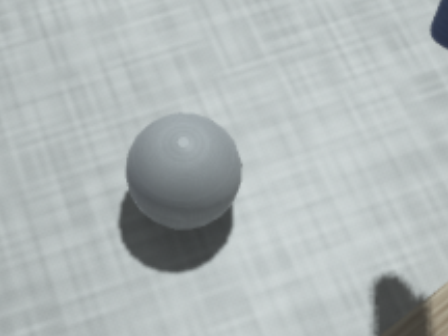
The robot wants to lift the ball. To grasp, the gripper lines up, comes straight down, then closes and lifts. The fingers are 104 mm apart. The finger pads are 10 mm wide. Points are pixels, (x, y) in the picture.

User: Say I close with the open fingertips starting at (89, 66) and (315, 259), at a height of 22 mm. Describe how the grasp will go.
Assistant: It's held firmly, and lifts cleanly.
